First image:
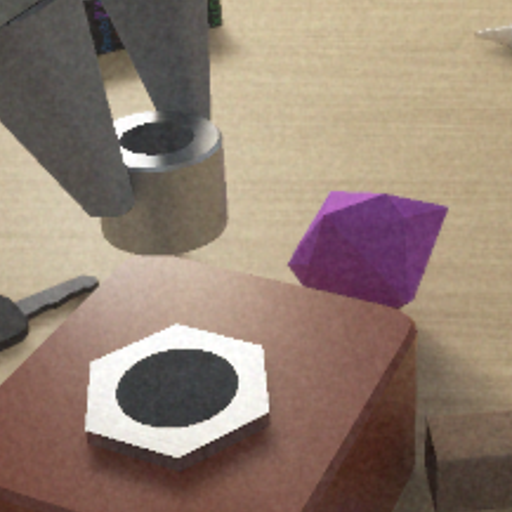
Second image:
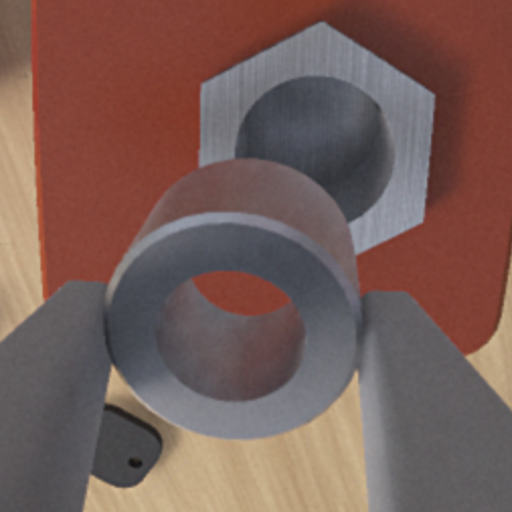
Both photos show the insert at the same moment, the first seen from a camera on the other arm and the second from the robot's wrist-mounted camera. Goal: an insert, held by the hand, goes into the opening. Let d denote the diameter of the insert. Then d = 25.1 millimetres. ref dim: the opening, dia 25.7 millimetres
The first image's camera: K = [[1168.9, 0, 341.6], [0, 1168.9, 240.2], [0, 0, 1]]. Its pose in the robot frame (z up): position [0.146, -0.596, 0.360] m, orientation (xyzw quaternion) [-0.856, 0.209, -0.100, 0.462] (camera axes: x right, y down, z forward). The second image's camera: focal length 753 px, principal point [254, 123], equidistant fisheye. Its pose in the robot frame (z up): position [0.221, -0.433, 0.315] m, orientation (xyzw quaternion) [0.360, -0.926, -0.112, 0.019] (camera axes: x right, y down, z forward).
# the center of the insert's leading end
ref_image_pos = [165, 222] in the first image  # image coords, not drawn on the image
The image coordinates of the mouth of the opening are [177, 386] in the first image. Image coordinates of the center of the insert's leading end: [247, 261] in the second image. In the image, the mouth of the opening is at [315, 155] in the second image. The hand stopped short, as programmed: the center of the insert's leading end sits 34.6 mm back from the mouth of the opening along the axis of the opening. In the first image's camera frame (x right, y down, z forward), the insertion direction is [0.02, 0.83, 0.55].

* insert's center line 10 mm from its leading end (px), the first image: [160, 178]
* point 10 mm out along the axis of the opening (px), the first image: [172, 349]
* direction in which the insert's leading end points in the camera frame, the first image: [0.01, 0.85, 0.53]
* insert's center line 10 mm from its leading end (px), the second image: [239, 298]
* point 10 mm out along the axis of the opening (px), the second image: [317, 173]
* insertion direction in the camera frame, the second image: [0.04, -0.22, 0.97]
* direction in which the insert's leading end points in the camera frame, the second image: [0.08, -0.22, 0.97]
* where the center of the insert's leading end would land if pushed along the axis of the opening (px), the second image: [259, 176]
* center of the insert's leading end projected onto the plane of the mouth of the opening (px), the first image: [182, 357]

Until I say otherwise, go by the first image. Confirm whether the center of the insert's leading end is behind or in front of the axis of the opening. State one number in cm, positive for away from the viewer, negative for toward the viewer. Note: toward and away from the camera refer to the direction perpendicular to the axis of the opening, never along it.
+0.9

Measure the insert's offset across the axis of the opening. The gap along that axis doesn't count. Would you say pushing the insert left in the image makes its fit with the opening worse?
No

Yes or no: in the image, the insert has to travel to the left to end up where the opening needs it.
Yes

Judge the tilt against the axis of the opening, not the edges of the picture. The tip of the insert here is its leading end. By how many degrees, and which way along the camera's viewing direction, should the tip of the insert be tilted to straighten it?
1.5° away from the camera

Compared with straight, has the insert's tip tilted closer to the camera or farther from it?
Closer to the camera.

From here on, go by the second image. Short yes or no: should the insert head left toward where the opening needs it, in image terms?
No

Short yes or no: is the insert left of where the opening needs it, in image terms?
Yes
